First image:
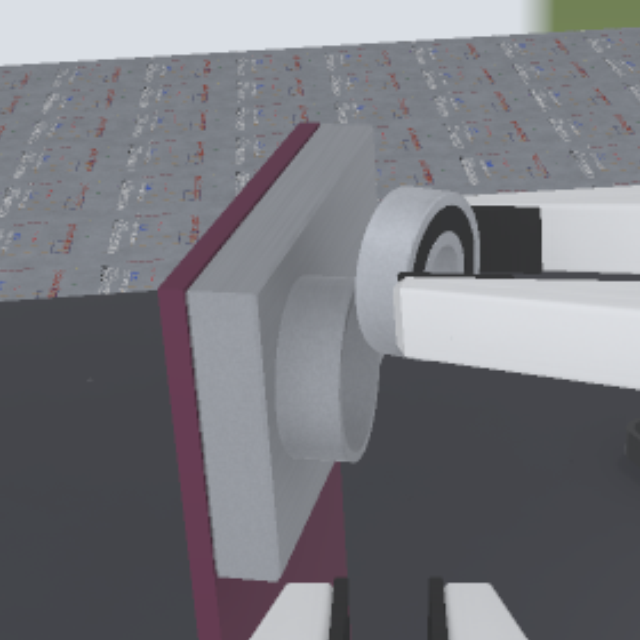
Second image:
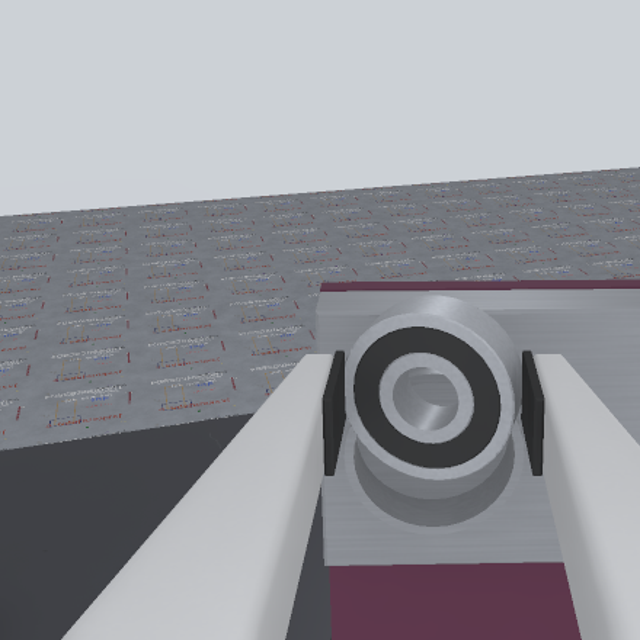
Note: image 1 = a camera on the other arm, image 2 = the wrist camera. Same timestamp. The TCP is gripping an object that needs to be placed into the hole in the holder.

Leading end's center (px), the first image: x=397, y=270
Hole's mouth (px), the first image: x=360, y=370
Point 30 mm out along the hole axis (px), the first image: x=519, y=379
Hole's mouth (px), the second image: x=434, y=456
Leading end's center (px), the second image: x=439, y=376
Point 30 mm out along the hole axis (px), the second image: x=439, y=553
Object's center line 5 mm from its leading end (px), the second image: x=432, y=387
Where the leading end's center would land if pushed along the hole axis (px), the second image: x=438, y=358
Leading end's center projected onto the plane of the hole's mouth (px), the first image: x=356, y=268
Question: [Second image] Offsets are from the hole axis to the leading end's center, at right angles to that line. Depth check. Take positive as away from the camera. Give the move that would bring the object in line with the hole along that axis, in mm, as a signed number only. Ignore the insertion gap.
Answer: +20.4
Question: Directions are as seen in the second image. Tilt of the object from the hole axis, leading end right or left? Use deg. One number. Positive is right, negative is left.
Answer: 17
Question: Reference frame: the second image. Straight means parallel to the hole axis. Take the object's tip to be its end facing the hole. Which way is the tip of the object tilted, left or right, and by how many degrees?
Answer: Right, 17 degrees
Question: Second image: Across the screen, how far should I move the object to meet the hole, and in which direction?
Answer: 1.9 mm to the left
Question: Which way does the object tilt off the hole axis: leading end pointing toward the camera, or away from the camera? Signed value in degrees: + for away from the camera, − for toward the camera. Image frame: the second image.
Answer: 2
